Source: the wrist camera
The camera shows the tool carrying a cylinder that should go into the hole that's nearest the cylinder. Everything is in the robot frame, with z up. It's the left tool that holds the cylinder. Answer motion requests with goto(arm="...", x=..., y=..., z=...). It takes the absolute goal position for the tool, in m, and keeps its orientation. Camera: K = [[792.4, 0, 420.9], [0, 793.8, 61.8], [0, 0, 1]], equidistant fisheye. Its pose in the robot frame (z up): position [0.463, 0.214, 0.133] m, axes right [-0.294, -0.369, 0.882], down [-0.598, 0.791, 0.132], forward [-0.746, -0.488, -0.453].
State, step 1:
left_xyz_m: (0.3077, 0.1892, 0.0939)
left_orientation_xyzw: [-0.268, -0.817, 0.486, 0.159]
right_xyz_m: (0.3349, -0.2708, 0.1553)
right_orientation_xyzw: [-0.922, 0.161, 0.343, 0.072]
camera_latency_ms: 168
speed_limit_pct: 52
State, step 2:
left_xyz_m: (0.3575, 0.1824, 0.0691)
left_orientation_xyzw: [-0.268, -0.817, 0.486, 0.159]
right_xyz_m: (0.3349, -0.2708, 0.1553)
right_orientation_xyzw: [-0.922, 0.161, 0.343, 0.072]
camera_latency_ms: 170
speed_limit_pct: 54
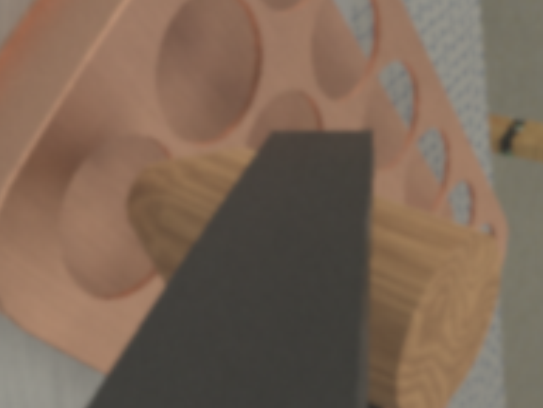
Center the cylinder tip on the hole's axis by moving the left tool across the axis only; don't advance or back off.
goto(arm="left", x=0.3552, y=0.1874, z=0.0691)
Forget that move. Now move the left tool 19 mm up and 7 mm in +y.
goto(arm="left", x=0.3575, y=0.1894, z=0.0881)
